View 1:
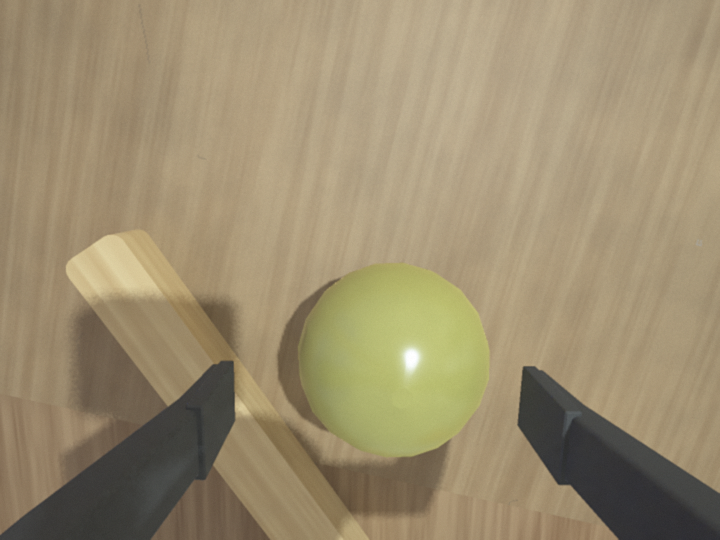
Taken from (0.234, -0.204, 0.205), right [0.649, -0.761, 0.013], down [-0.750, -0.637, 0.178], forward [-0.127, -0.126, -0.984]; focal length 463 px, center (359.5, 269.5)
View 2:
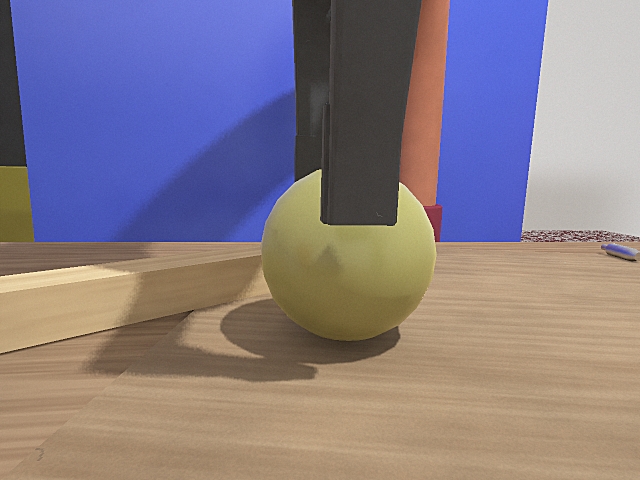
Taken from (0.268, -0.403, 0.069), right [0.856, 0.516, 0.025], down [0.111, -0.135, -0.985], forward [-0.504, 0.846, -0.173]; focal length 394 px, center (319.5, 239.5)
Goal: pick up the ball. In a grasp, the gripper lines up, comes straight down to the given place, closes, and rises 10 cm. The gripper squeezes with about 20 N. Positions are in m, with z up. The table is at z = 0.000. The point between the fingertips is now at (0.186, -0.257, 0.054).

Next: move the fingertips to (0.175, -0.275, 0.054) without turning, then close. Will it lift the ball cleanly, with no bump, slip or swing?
No.

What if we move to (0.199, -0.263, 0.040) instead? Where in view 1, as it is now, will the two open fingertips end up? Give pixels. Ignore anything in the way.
(279, 359) and (542, 364)

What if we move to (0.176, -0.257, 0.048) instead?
(224, 401) and (495, 405)
